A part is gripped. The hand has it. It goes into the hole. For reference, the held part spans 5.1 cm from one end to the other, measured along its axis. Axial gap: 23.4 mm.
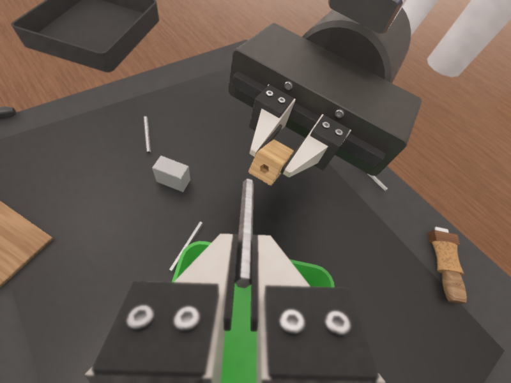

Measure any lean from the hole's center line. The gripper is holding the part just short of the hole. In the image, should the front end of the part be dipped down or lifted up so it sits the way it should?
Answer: down
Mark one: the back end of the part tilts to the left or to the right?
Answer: right
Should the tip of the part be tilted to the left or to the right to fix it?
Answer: The tip should be tilted to the right.
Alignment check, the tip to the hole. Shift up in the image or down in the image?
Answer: down
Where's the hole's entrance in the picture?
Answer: [264, 168]
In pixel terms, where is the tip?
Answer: [248, 182]
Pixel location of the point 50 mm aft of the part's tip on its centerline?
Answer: [243, 280]
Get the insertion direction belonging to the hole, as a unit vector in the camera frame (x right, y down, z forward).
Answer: [0.36, -0.40, 0.84]
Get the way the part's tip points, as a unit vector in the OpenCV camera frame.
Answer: [0.00, -0.54, 0.84]
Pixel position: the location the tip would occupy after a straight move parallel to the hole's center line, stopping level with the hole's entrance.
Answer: [266, 165]
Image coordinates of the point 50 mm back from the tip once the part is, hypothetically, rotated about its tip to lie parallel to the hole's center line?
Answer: [175, 254]
